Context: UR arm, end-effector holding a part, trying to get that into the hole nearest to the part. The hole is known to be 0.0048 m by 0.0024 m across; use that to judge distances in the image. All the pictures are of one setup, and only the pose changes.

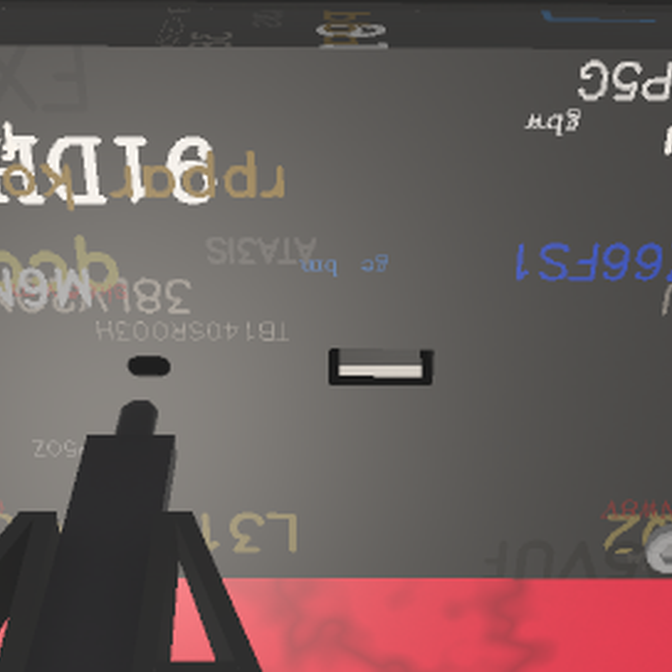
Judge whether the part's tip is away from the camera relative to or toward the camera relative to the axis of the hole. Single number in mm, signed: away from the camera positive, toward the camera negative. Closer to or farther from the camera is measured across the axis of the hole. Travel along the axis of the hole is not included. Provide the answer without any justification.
0

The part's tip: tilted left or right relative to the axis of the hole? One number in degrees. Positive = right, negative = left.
-0.3
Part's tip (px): x=141, y=403
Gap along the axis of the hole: 9 mm

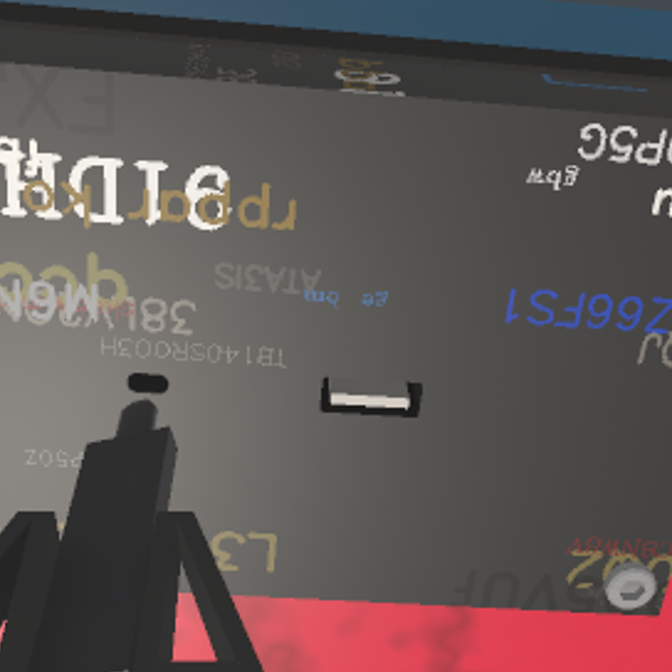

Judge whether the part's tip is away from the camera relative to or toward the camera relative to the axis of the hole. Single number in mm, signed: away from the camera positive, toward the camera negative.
-3

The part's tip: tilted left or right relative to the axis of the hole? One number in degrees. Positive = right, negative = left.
1.7
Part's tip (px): x=141, y=403
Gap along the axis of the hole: 12 mm

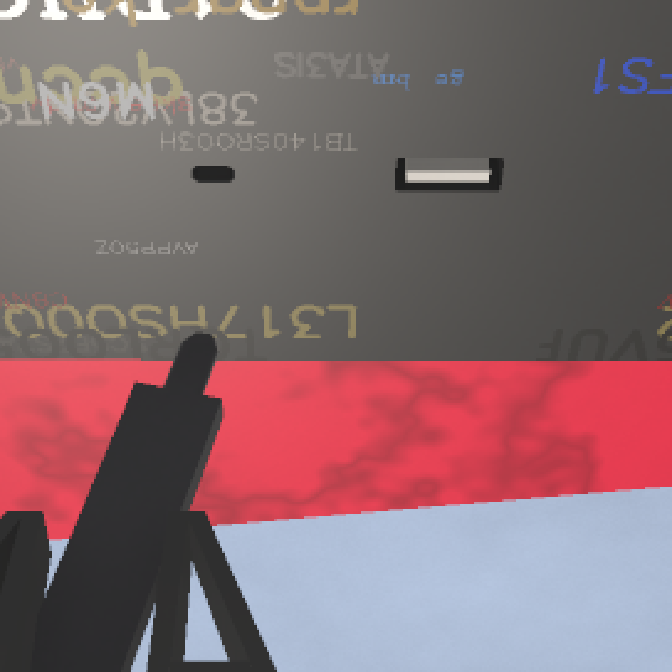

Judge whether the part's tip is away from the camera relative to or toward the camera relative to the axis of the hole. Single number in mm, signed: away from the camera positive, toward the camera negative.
2

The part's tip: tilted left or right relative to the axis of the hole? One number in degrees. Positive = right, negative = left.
13.7
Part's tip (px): x=204, y=336
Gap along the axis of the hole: 23 mm

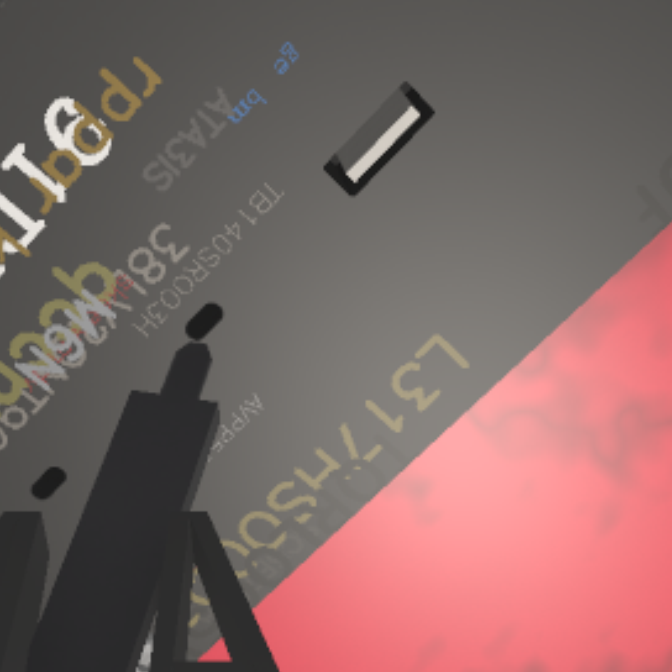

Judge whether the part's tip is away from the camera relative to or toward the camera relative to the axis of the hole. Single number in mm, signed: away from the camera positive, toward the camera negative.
0

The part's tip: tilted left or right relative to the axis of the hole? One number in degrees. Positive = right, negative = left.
20.9
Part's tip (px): x=198, y=345
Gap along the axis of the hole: 6 mm

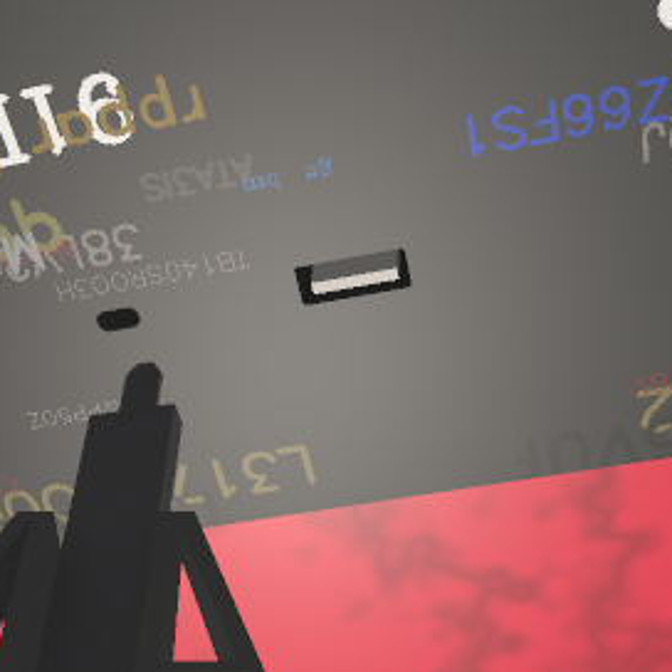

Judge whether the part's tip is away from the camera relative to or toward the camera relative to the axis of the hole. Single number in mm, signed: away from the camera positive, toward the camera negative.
0

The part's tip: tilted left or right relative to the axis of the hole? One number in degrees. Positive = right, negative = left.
-2.9
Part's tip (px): x=145, y=366
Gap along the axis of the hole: 7 mm

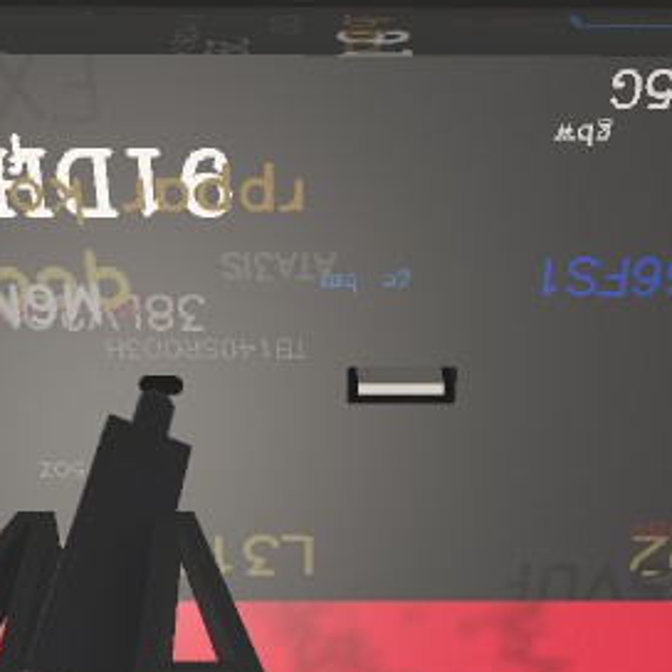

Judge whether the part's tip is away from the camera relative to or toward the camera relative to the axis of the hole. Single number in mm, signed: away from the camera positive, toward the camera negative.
0

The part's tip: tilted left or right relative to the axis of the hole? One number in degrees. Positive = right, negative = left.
2.6
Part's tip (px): x=159, y=395
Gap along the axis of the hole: 2 mm
